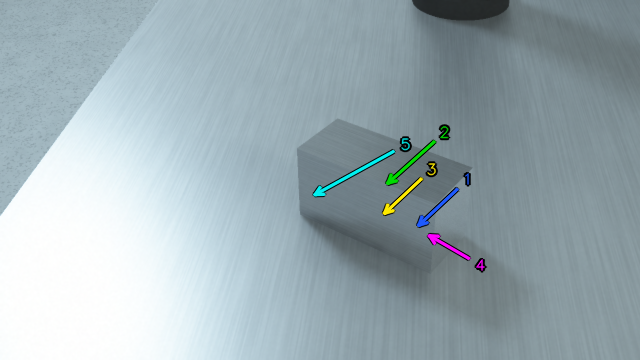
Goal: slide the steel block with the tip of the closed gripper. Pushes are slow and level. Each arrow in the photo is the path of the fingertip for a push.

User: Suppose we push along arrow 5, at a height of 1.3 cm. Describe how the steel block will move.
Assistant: It slides, and turns counterclockwise by about 40° (seen from above).
